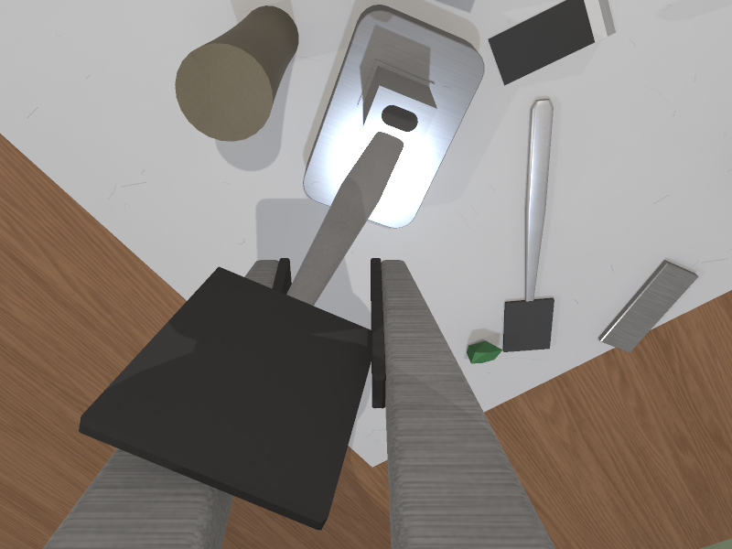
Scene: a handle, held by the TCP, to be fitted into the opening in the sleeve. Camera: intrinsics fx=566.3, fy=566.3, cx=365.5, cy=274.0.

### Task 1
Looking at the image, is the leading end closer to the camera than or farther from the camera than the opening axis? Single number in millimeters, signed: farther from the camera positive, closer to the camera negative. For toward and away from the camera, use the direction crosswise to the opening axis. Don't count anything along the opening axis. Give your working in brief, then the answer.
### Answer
Leading end at [390, 138], opening at [399, 118]
Gap along the axis ≈ 30.5 mm
Pushed straight in, it lands at [387, 114]
Its miss has a component of 6.3 px closer to the camera
Scale that way ≈ 2.4 px/mm
Offset = 6.3 / 2.4 = 2.6 mm
=> -2.6
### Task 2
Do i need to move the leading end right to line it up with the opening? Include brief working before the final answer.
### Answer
Leading end at [390, 138], opening at [399, 118]
Gap along the axis ≈ 30.5 mm
Pushed straight in, it lands at [387, 114]
Its miss has a component of 11.1 px left
Scale that way ≈ 2.43 px/mm
Offset = 11.1 / 2.43 = 4.6 mm
=> Yes
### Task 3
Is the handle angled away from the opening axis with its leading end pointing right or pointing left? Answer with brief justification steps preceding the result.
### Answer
Leading end at [390, 138]
50 mm back along its center line: [368, 179]
If it were straight, that would be at [396, 195]
The difference has a component of 26.1 px left
At about 3.44 px/mm, that's 26.1 / 3.44 = 7.6 mm
Its tail end leans asin(7.6 / 50) = 9° that way, so its leading end points right
=> Right
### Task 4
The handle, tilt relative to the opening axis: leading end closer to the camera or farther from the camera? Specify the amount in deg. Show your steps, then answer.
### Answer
Leading end at [390, 138]
50 mm back along its center line: [368, 179]
If it were straight, that would be at [396, 195]
The difference has a component of 19.0 px closer to the camera
At about 3.19 px/mm, that's 19.0 / 3.19 = 6.0 mm
Its tail end leans asin(6.0 / 50) = 7° that way, so its leading end points farther from the camera
=> Farther, 7 degrees
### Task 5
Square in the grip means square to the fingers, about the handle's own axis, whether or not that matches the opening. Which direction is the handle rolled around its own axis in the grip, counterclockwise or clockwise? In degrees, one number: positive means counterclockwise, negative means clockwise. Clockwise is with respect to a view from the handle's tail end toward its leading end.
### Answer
-21
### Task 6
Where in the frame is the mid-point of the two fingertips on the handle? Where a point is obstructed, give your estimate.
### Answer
[330, 271]
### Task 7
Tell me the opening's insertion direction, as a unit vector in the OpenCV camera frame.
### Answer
[0.00, -0.53, 0.85]
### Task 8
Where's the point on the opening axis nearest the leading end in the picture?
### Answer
[403, 143]
